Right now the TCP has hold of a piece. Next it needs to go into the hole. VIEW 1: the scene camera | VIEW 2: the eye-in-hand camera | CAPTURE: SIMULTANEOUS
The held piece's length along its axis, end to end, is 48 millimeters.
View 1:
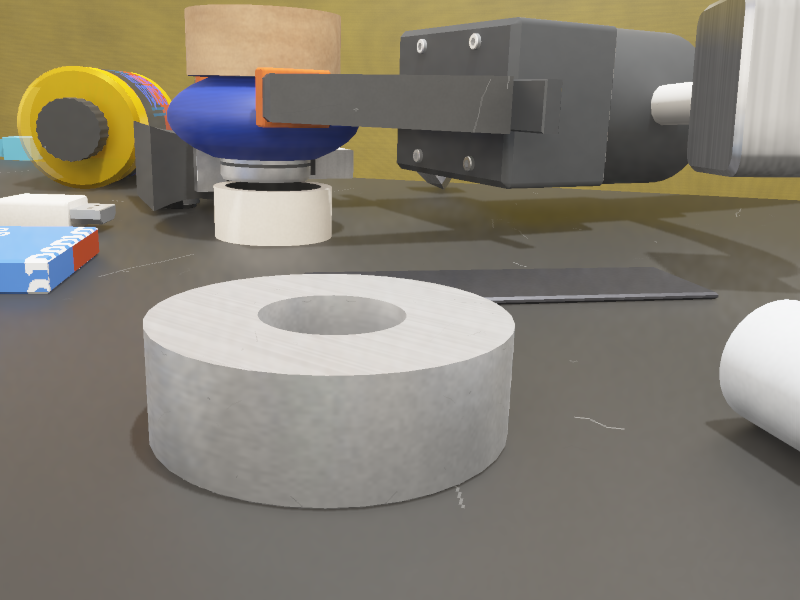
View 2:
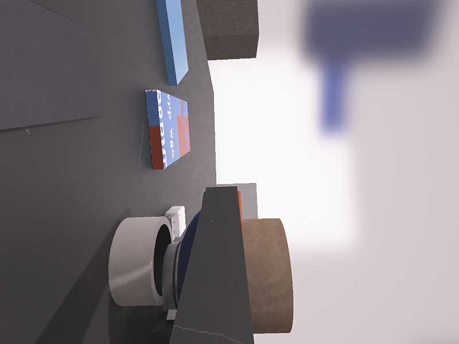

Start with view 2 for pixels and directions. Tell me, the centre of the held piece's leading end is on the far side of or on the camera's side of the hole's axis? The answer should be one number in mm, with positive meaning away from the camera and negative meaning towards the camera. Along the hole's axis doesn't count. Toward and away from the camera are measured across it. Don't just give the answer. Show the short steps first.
View 2: tip at (170, 274), hole at (163, 258)
View 1: tip at (266, 178), hole at (273, 185)
Let g be the gap along the axis, d the offset away from view 2's camera, and s the offset downward in view 2
s ≈ 6.5 mm
In view 2 it looks 2.9 mm out along the axis: 0.97 g + 0.26 d - 0.01 s = 2.9
In view 1 it looks -2.3 mm across the axis (right is positive): -0.85 d + 0.52 s = -2.3
Solving: g = 1.3 mm, d = 6.7 mm
Answer: +6.7
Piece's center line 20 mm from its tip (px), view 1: (265, 112)
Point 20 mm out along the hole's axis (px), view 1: (272, 117)
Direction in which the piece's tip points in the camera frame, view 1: [-0.03, 0.97, 0.25]
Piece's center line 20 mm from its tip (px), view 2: (215, 273)
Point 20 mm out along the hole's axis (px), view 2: (211, 257)
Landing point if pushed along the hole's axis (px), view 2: (167, 274)
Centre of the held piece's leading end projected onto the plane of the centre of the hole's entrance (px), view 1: (266, 182)

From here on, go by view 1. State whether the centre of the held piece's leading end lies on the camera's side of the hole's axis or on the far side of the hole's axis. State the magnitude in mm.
9.0 mm to the far side

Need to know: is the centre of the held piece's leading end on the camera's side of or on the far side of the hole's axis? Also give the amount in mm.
9.0 mm to the far side
